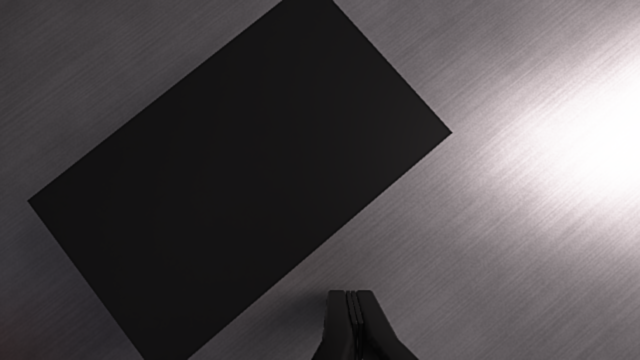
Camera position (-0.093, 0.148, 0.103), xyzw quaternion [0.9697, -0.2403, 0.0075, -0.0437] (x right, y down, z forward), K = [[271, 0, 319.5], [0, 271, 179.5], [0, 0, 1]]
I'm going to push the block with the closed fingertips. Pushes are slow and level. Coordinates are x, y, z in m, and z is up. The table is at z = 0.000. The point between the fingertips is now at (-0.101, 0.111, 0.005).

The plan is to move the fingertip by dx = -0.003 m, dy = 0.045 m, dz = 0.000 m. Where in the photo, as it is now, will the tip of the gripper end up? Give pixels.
(282, 197)

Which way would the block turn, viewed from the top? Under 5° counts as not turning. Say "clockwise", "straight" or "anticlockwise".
straight

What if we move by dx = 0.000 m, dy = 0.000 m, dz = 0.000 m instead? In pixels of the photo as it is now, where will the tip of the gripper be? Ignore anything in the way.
(349, 307)
